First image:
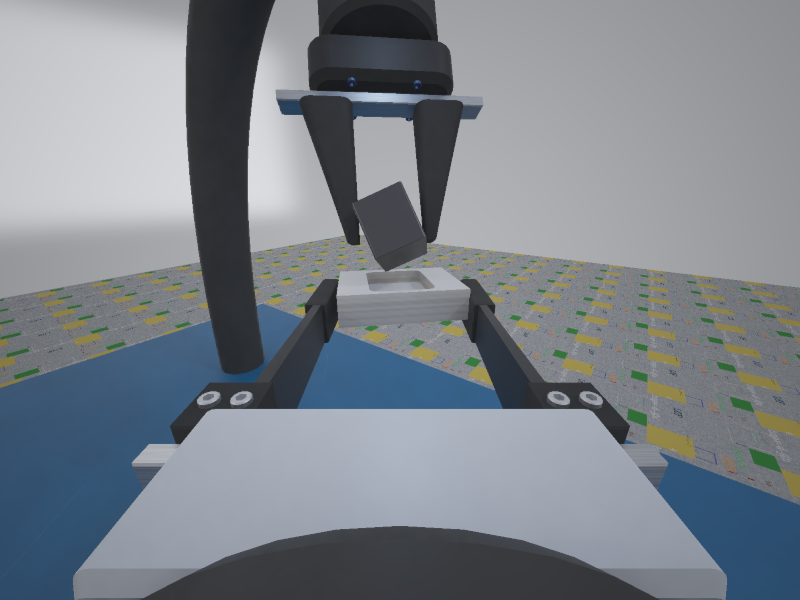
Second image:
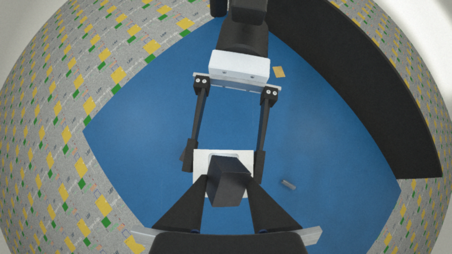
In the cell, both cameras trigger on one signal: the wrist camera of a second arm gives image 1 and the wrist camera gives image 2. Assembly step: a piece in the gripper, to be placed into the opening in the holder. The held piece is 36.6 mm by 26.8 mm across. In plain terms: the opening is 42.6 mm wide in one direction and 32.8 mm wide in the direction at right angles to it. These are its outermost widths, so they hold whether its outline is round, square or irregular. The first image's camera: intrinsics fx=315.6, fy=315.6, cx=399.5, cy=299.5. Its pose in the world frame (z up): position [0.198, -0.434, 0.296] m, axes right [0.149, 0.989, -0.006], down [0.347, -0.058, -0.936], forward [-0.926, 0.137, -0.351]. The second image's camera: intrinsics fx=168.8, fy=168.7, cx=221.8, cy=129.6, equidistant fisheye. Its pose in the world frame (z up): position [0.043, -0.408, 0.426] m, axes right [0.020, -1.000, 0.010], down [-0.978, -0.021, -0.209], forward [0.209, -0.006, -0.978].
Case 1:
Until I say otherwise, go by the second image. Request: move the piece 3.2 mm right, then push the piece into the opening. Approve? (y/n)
No. Swing the piece's back end 18.5° left and 26.2° toward the top of the picture, pivoting on its leading end. Roll it 9.5° counterclockwise, as seen from its back end. Then make that move, and push it straight in.

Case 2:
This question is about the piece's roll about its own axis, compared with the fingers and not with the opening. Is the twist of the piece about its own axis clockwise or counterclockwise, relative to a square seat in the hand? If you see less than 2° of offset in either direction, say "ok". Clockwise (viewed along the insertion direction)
clockwise
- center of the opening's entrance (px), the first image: (397, 279)
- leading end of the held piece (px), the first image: (403, 256)
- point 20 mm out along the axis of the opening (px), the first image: (397, 242)
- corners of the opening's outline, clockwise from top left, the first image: (365, 272), (419, 270), (436, 288), (369, 291)
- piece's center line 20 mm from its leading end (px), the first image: (389, 222)
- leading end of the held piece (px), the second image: (220, 172)
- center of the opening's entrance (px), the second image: (223, 173)
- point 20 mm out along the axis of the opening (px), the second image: (223, 175)
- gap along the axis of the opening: 13.1 mm
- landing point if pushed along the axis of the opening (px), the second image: (220, 171)
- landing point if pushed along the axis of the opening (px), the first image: (404, 280)

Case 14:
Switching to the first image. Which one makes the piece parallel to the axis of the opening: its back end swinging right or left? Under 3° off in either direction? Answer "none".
right

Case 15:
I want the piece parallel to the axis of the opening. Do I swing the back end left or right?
right
